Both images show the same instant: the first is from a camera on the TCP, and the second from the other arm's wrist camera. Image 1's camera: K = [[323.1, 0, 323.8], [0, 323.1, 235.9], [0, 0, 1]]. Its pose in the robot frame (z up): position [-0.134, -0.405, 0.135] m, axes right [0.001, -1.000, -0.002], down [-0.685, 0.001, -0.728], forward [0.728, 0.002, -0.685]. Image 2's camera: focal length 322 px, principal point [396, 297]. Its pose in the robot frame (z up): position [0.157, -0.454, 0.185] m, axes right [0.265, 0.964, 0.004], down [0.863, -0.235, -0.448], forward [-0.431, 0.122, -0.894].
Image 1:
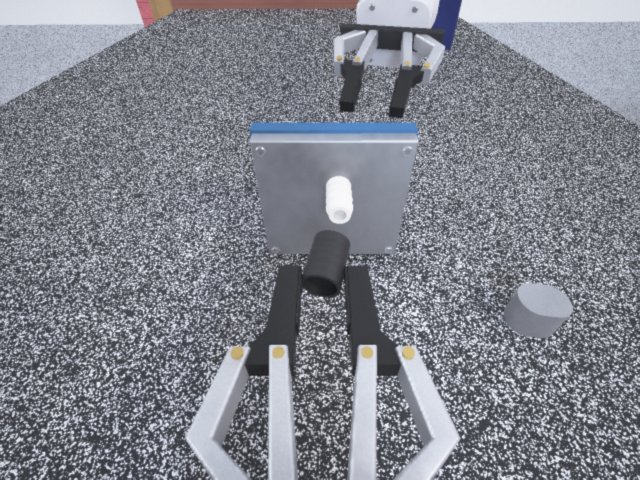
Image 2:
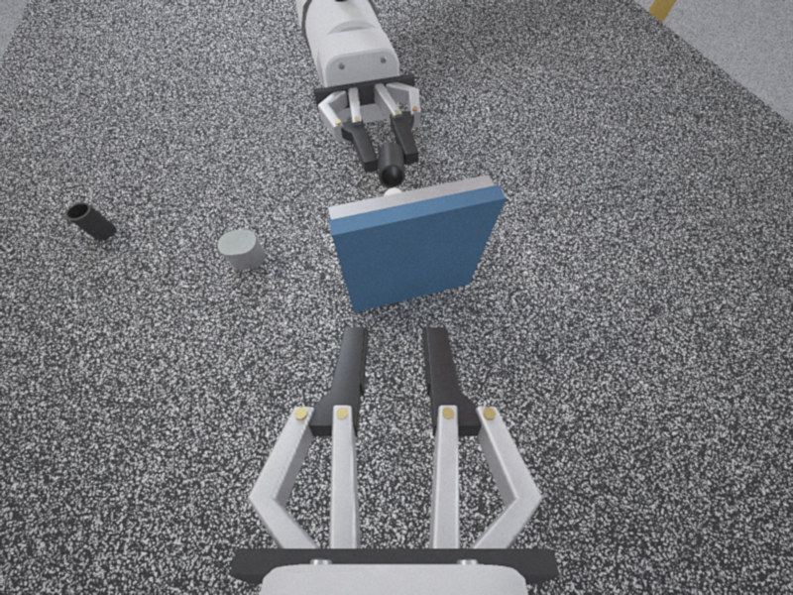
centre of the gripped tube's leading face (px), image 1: [332, 242]
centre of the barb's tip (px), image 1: [339, 215]
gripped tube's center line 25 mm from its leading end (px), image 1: [321, 283]
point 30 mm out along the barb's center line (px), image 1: [342, 255]
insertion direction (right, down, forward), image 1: [0.00, -0.69, 0.73]
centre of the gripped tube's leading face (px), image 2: [391, 176]
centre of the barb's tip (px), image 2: [392, 195]
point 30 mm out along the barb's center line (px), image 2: [381, 164]
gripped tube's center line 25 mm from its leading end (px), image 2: [390, 155]
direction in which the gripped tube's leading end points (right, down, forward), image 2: [0.05, 0.83, -0.55]
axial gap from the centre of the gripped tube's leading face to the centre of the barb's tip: 19 mm
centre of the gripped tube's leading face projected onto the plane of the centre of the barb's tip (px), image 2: [399, 196]
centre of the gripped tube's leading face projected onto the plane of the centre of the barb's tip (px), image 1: [331, 218]

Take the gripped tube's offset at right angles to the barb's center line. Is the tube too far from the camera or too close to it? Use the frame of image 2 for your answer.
Too far from the camera, by 3 mm.

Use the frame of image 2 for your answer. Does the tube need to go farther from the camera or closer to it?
Closer to the camera, by 3 mm.

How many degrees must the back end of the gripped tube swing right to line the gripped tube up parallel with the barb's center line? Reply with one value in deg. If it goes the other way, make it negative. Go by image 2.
-10

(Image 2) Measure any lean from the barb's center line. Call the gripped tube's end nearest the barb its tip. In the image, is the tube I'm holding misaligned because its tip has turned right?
No

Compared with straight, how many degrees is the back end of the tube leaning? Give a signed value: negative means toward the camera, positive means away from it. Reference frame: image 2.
+10°

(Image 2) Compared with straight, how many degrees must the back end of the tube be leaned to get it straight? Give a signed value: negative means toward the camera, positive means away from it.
-10°

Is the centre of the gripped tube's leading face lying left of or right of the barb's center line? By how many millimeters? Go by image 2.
right, 4 mm

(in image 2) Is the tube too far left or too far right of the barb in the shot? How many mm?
Right, 4 mm
